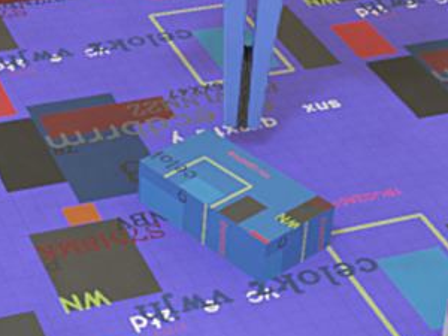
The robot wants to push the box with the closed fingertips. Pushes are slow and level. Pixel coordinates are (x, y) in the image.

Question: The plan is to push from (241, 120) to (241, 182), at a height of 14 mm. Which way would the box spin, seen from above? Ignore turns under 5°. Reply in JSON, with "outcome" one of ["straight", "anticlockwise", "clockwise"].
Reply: {"outcome": "anticlockwise"}
